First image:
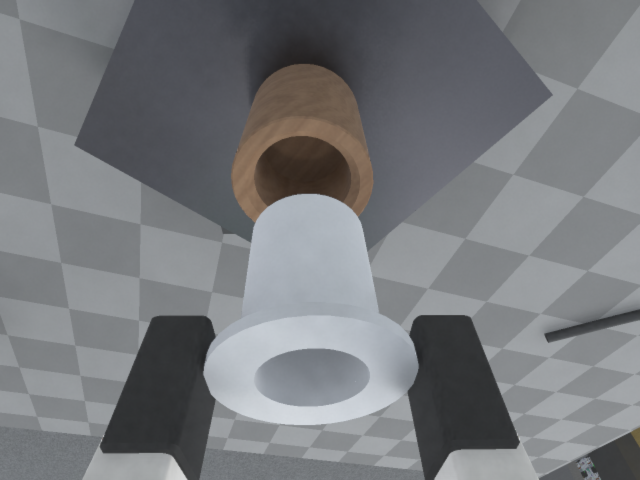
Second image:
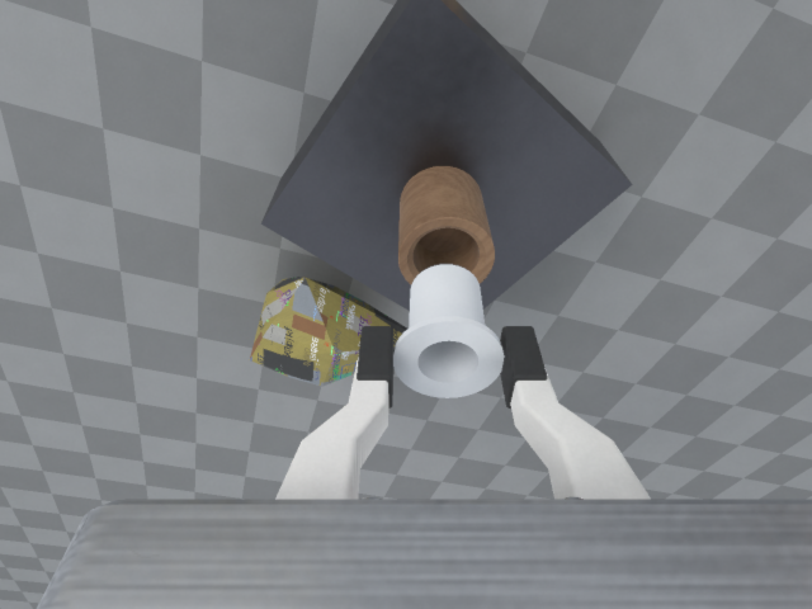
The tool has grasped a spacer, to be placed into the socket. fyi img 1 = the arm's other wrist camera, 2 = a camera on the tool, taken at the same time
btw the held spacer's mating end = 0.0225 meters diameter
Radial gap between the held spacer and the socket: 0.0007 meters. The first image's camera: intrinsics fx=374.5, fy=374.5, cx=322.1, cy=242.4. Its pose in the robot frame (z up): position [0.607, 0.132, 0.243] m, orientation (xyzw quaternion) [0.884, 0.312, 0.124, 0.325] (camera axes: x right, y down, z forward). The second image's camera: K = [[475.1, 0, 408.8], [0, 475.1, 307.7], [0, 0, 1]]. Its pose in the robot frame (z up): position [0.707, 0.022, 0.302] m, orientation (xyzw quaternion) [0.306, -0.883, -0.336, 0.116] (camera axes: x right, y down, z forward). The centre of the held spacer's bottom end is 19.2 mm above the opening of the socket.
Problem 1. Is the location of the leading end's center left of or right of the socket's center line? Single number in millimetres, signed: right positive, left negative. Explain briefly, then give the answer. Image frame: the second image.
Leading end at (445, 292), socket at (446, 259)
Gap along the axis ≈ 19.2 mm
Pushed straight in, it lands at (442, 258)
Its miss has a component of 4.2 px left
Scale that way ≈ 2.84 px/mm
Offset = 4.2 / 2.84 = 1.5 mm
Final answer: -1.5
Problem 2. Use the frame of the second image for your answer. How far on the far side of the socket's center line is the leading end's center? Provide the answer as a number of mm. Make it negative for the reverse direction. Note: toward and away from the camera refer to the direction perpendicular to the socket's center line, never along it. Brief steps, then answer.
The second image: leading end at (445, 292), socket at (446, 259)
The first image: leading end at (308, 239), socket at (302, 185)
Let g be the gap along the axis, d the offset away from the second image's camera, and s the offset to the right in the second image
s ≈ -1.5 mm
In the second image it looks 10.5 mm out along the axis: 0.59 g + 0.81 d + 0.01 s = 10.5
In the first image it looks 10.7 mm out along the axis: 0.53 g - 0.83 d + 0.15 s = 10.7
Solving: g = 19.1 mm, d = -0.9 mm
Final answer: -0.9
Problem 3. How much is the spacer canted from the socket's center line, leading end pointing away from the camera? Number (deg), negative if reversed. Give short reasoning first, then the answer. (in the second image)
Leading end at (445, 292)
30 mm back along its center line: (448, 361)
If it were straight, that would be at (451, 362)
The difference has a component of 1.9 px toward the camera
At about 2.44 px/mm, that's 1.9 / 2.44 = 0.8 mm
Its tail end leans asin(0.8 / 30) = 2° that way, so its leading end points away from the camera
Final answer: 2
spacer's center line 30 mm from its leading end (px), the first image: (312, 376)
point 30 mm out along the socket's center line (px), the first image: (298, 275)
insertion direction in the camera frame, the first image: [-0.02, -0.65, 0.76]
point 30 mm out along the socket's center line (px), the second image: (452, 317)
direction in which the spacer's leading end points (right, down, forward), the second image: [0.03, -0.65, 0.76]
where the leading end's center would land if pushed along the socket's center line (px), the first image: (309, 188)
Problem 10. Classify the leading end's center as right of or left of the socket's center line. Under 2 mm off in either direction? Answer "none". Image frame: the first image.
none
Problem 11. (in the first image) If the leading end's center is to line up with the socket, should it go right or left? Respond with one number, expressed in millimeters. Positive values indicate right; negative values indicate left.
-1.6
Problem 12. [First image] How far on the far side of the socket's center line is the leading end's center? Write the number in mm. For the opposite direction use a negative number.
0.7
